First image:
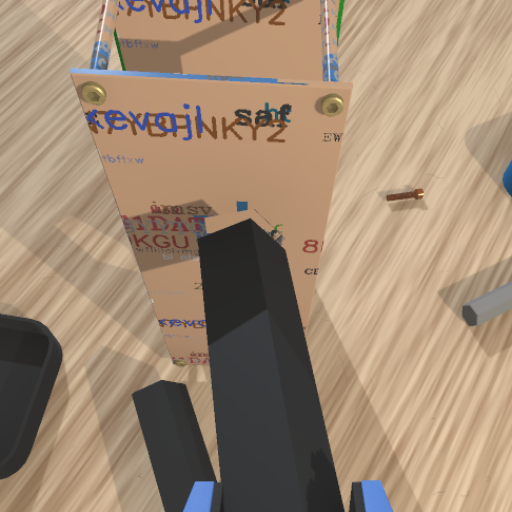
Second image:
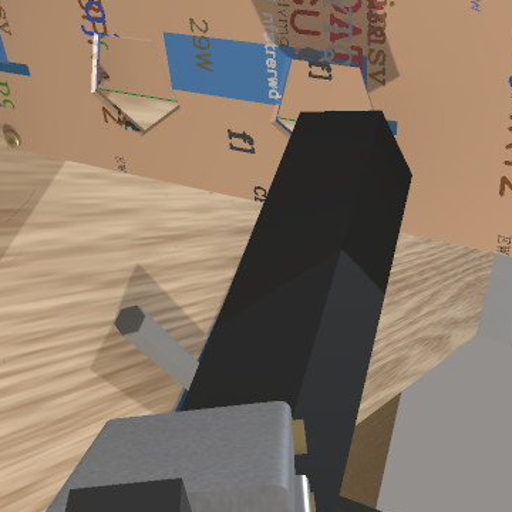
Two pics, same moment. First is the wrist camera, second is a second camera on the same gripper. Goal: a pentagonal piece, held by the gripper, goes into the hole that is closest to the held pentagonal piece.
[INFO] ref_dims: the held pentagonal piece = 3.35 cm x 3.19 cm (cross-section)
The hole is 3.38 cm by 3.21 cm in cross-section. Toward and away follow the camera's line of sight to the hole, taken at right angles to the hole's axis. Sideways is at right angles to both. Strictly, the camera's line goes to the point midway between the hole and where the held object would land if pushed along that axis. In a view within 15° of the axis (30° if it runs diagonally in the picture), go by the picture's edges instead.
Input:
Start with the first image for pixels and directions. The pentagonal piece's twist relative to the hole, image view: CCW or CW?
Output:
CCW
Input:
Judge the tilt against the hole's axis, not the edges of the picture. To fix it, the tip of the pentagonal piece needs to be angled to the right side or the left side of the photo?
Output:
It needs to be angled to the right side.
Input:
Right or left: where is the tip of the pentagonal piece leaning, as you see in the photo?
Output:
left
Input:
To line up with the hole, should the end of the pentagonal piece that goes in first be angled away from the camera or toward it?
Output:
toward
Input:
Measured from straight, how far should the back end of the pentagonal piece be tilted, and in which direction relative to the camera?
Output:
13°, away from the camera
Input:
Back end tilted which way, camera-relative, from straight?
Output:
Toward the camera.
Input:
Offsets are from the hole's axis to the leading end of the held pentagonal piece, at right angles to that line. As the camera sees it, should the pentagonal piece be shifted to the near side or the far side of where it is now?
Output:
the far side
